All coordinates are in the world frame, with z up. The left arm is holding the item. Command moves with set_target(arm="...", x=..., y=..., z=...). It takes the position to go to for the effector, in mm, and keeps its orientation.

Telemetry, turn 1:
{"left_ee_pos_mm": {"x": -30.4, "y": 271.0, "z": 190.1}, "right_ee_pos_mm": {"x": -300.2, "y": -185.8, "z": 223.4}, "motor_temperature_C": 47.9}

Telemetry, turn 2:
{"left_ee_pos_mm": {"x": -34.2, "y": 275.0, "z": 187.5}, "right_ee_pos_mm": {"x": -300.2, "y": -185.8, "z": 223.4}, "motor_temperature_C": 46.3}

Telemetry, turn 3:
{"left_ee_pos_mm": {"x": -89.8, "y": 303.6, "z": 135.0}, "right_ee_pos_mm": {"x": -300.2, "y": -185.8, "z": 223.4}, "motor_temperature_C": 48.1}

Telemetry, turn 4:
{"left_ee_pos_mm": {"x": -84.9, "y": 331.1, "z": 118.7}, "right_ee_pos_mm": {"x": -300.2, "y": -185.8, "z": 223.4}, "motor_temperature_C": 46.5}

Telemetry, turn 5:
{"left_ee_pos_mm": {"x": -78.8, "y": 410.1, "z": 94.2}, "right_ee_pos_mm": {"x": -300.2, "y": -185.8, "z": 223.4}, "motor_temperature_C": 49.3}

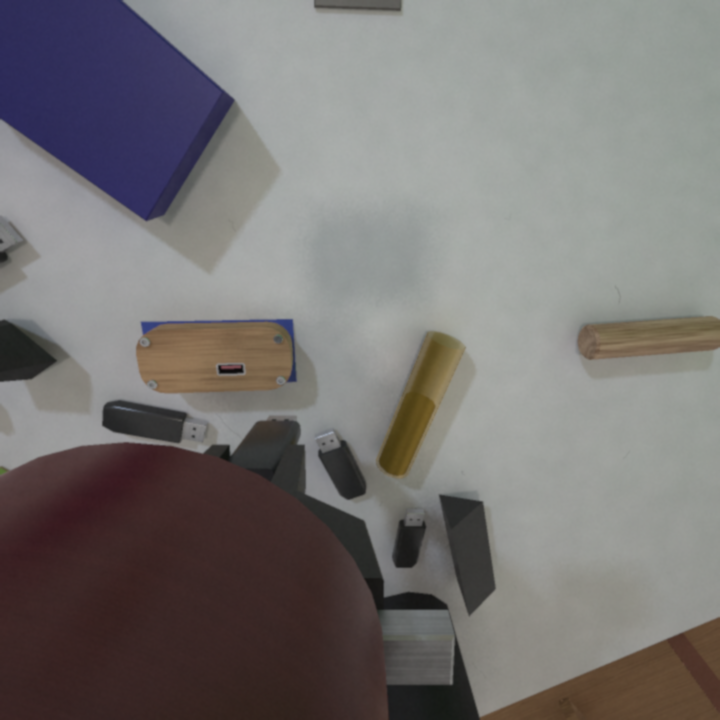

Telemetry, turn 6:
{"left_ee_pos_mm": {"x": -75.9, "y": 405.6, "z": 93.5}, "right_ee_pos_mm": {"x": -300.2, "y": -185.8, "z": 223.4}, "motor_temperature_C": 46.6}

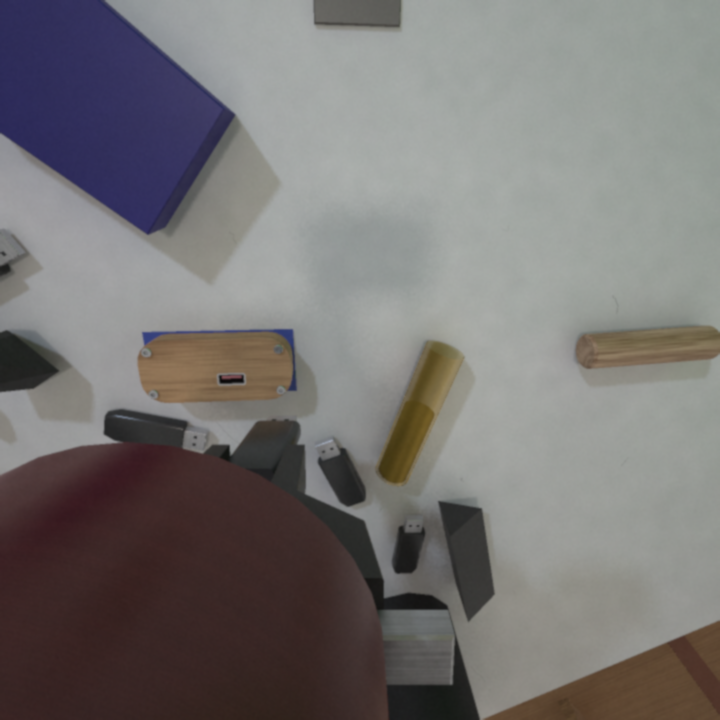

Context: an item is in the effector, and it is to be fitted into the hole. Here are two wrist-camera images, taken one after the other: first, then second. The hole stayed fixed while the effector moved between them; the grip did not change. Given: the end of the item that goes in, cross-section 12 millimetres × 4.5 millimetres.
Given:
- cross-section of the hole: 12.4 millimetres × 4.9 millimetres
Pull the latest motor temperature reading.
46.6 C

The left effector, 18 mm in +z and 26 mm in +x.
set_target(arm="left", x=-49.9, y=405.6, z=111.5)
